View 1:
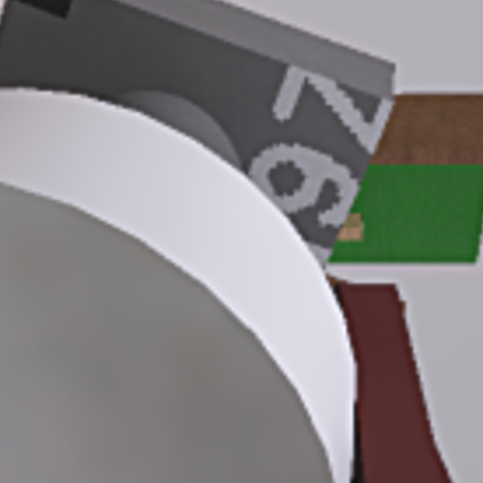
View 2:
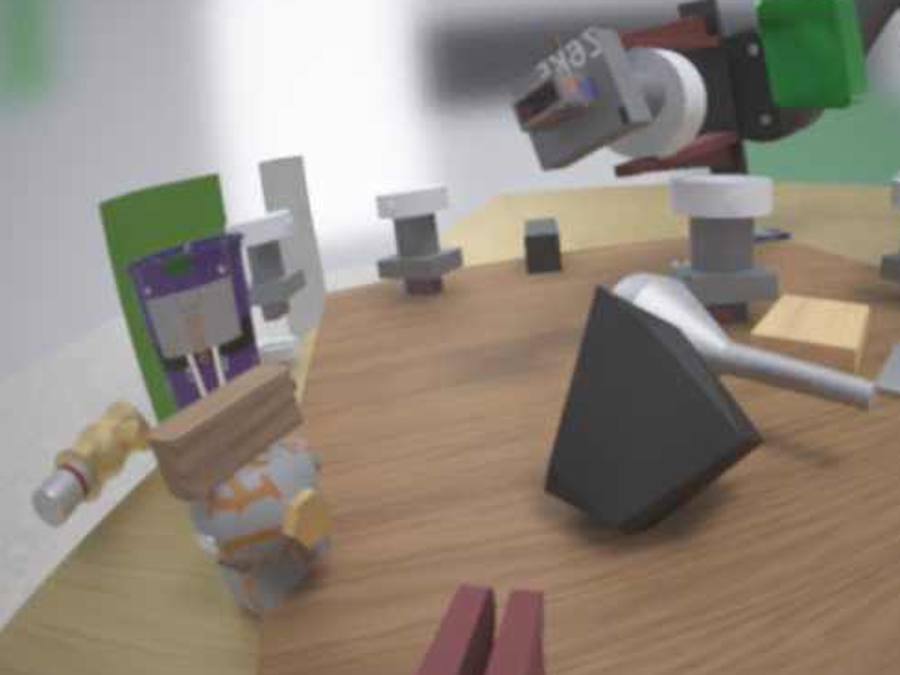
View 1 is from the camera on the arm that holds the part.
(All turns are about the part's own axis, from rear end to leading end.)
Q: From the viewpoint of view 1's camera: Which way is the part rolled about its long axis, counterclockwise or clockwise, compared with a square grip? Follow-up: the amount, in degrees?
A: clockwise, 17°

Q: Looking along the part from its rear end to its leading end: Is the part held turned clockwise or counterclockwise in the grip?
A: clockwise

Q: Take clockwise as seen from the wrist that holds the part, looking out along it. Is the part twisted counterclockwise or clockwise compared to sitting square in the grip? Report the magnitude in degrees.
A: clockwise, 17°

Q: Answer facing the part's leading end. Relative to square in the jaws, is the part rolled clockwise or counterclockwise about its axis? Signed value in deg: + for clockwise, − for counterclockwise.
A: -17
